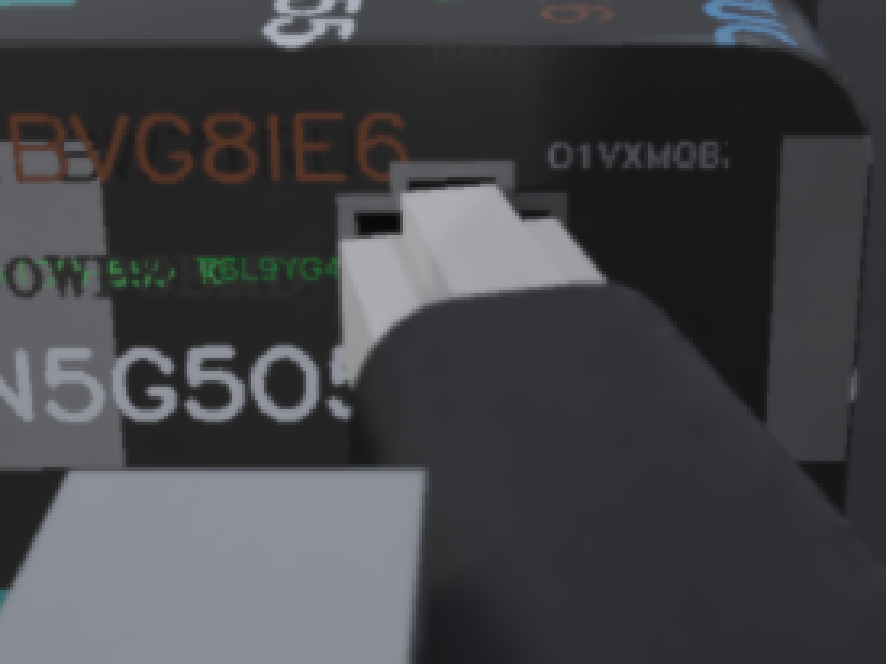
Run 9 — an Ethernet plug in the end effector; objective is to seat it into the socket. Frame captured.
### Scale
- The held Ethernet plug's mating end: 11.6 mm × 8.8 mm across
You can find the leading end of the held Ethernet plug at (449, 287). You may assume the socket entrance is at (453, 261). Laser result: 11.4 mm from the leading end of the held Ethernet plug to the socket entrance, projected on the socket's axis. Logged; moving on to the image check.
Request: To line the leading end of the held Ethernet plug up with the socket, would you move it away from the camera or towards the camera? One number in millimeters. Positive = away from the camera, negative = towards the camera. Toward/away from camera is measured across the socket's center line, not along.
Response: 5.1

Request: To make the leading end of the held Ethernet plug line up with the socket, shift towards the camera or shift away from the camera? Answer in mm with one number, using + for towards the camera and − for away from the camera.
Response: -5.1

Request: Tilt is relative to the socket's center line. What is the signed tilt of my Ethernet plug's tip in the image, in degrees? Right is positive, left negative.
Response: -12°

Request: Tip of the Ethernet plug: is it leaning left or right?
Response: Left.

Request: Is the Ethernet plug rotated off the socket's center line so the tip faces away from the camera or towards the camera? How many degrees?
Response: Away, 10 degrees

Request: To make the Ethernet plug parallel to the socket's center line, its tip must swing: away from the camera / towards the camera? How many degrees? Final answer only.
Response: Towards, 10 degrees
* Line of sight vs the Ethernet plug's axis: 25 degrees
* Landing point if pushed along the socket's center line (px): (454, 186)
